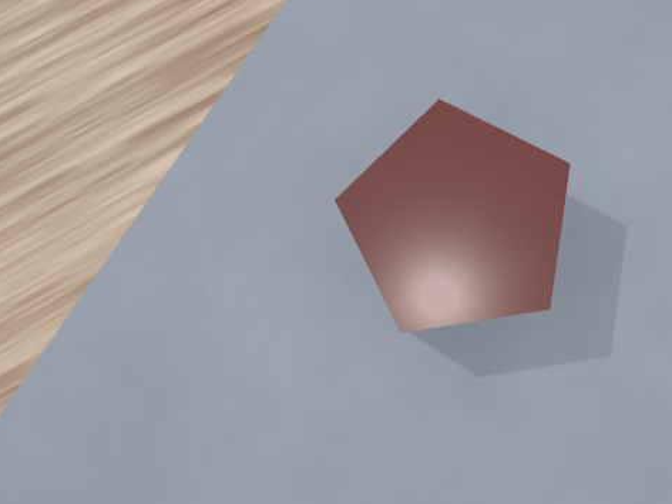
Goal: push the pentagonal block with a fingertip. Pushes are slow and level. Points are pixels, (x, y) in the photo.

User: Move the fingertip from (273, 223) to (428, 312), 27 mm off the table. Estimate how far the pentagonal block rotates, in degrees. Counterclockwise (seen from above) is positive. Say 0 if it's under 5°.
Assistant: 25
